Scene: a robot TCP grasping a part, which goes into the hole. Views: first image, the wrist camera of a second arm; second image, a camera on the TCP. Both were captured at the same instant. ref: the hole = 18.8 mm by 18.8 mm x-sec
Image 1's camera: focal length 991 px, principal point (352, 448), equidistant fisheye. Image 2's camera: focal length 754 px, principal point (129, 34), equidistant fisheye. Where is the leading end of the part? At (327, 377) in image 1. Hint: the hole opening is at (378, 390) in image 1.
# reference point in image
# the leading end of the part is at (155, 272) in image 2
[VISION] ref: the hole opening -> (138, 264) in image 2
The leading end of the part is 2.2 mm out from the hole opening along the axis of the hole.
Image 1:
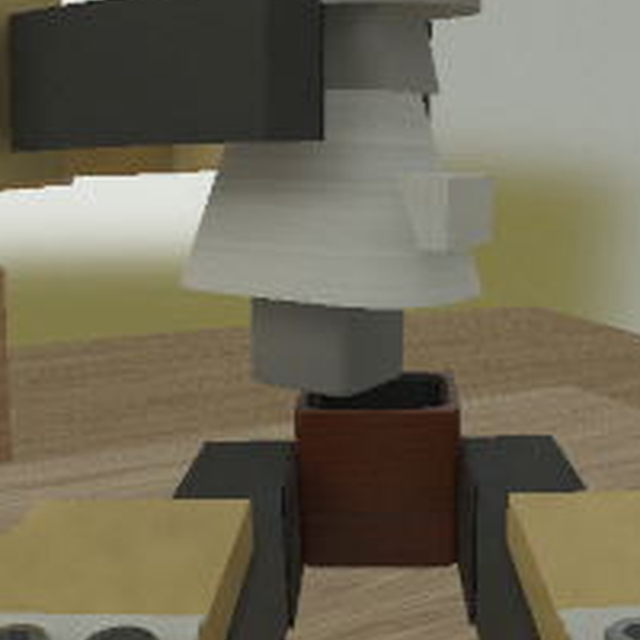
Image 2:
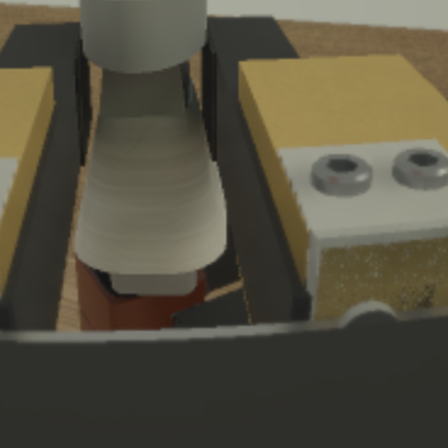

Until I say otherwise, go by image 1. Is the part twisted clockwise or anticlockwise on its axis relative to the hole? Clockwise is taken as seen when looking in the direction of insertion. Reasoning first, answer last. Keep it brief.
Across its leading end, its midline runs from (282, 370) to (376, 385)
Matched to the hole, that would run from (272, 376) to (384, 379)
So it's rolled about 30° clockwise
=> clockwise
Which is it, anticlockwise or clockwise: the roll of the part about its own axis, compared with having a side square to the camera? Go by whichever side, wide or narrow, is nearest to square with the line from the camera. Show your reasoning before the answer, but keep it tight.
Across its leading end, its midline runs from (282, 370) to (376, 385)
Square to the camera, that would run from (271, 377) to (383, 378)
So it's rolled about 33° clockwise
=> clockwise
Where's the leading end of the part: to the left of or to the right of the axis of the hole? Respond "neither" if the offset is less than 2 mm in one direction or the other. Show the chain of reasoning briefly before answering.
Leading end at (327, 377), hole at (378, 390)
Gap along the axis ≈ 2.2 mm
Pushed straight in, it lands at (328, 392)
Its miss has a component of 50.0 px to the left
Scale that way ≈ 6.75 px/mm
Offset = 50.0 / 6.75 = 7.4 mm
=> left
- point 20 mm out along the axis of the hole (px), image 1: (375, 256)
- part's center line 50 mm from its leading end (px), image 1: (331, 34)
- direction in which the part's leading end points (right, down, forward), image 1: [-0.01, 0.95, 0.31]
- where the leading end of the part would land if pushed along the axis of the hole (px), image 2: (155, 280)
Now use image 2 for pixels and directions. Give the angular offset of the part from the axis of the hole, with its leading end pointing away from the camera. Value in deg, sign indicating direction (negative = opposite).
-2
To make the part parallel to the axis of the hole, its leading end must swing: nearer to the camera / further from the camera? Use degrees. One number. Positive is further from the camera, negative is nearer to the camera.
2
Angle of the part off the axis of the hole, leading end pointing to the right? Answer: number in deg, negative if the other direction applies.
1
